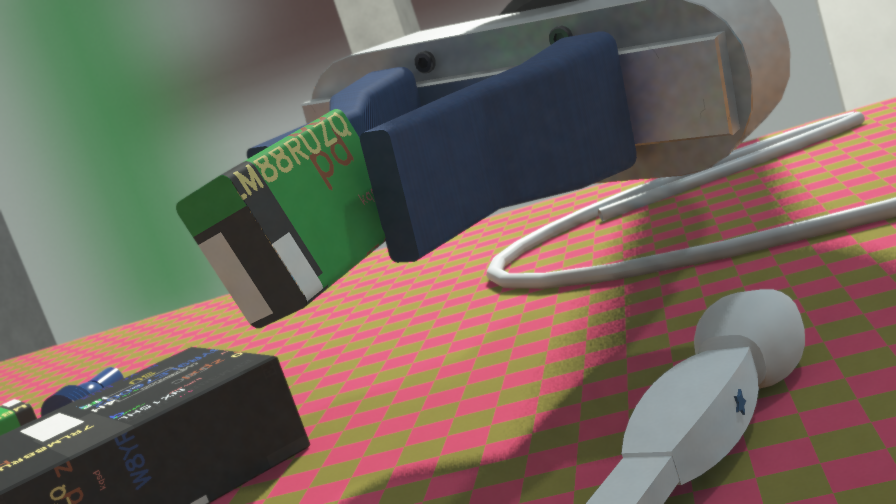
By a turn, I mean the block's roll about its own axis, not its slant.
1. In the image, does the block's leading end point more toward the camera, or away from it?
toward
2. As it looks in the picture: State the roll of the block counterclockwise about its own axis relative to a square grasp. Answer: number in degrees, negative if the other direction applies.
18
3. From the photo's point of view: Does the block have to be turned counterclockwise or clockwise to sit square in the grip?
clockwise
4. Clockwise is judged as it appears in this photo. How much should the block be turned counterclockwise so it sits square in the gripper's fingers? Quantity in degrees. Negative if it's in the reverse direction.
-18
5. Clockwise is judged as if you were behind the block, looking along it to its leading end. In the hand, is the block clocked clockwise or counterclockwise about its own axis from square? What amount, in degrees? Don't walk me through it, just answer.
18° clockwise
